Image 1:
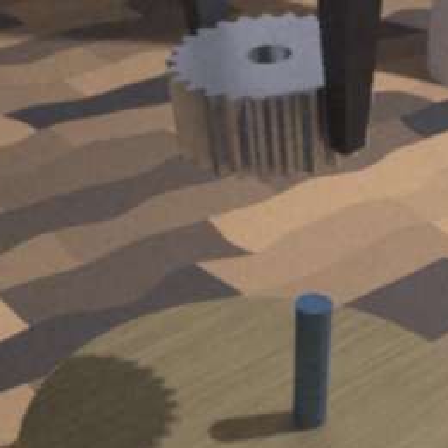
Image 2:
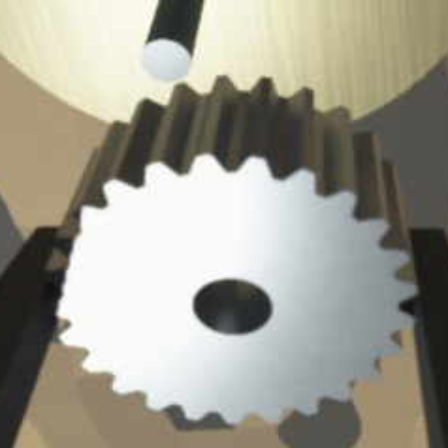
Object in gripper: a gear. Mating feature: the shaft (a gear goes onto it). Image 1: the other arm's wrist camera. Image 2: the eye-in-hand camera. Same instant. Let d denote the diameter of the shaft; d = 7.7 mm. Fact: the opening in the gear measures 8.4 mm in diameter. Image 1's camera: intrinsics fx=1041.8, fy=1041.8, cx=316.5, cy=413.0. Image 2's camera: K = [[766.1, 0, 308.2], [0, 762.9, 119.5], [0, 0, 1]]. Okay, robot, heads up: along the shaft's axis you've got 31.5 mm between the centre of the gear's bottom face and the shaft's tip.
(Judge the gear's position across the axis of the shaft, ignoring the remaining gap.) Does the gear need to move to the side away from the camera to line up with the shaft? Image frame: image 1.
No
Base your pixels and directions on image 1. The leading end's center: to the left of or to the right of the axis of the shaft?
left
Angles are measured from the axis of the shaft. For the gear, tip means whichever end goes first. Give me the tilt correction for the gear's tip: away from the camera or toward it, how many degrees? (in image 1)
Toward the camera, 4°
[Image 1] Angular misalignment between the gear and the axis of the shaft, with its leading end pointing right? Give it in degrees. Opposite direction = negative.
5
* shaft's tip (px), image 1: x=314, y=303
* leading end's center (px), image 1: x=275, y=131
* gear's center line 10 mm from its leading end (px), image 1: x=271, y=81
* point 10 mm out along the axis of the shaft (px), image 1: x=315, y=260
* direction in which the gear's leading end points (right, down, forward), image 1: [0.05, 0.74, 0.68]
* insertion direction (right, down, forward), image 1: [-0.04, 0.78, 0.62]
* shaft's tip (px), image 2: x=165, y=61
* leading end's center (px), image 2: x=243, y=212
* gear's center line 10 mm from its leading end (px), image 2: x=236, y=271
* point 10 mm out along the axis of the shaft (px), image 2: x=155, y=101
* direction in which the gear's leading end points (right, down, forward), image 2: [0.01, -0.53, 0.85]
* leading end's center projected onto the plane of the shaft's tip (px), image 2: x=258, y=62
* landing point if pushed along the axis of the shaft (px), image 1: x=273, y=274
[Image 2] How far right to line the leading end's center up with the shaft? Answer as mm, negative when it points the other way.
-13.6
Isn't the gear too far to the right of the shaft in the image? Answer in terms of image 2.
Yes
